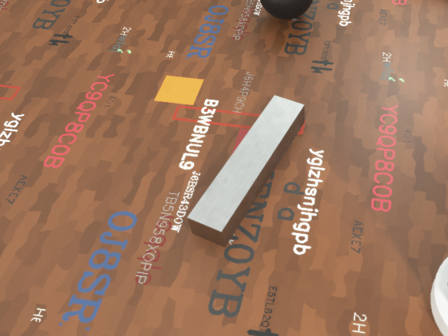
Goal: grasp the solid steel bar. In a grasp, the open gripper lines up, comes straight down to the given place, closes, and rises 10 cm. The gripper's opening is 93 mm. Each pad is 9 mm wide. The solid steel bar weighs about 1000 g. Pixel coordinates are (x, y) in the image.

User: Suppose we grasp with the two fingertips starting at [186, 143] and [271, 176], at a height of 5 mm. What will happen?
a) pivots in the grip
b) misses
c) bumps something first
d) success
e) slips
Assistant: d
